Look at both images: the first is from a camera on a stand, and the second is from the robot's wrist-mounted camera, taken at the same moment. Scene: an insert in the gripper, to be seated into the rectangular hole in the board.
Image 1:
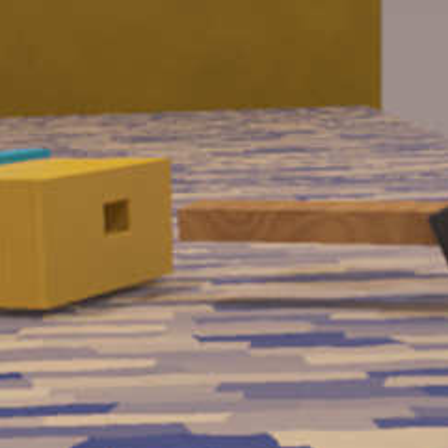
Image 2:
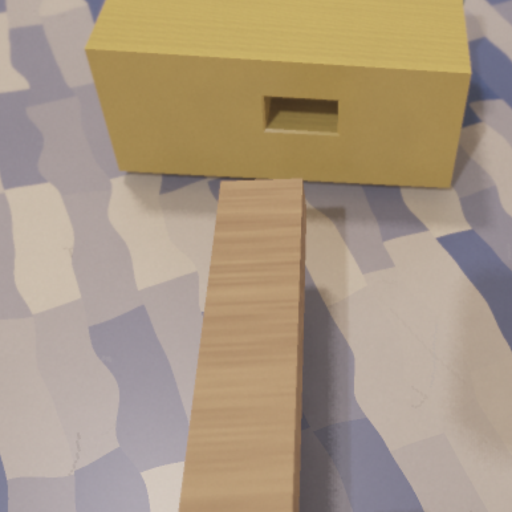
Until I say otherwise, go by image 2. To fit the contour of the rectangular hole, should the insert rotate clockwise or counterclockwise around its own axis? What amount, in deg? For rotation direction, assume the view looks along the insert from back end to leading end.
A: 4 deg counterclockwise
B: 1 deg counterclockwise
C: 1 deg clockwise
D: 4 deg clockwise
D

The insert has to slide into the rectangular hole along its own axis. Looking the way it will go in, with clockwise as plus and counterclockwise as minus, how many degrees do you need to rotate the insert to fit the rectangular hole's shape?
+4°

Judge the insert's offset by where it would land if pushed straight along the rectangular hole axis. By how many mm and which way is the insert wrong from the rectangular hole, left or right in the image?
4 mm left

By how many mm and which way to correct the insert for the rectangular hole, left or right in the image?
4 mm right

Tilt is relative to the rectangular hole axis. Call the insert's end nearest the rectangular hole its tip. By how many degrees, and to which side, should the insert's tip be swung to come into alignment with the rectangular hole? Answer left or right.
3 degrees, right

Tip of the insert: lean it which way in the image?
Right
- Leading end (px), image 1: (187, 220)
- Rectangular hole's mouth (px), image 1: (117, 218)
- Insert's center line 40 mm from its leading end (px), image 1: (374, 222)
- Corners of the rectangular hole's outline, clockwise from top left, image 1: (104, 204), (129, 199), (130, 231), (105, 237)
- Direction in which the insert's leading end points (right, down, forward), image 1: [-0.90, -0.06, 0.42]
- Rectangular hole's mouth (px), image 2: (301, 116)
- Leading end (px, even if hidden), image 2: (265, 193)
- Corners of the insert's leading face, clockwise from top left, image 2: (225, 181), (299, 178), (303, 205), (231, 207)
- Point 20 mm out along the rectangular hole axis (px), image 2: (291, 203)
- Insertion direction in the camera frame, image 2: [-0.02, -0.77, 0.64]
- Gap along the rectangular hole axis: 18 mm
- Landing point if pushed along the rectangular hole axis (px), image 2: (276, 113)
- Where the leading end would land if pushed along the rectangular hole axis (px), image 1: (108, 219)

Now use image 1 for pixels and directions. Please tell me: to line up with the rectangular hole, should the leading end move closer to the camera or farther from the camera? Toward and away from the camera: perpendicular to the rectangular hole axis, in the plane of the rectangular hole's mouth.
Farther

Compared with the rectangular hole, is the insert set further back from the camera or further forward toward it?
Further forward
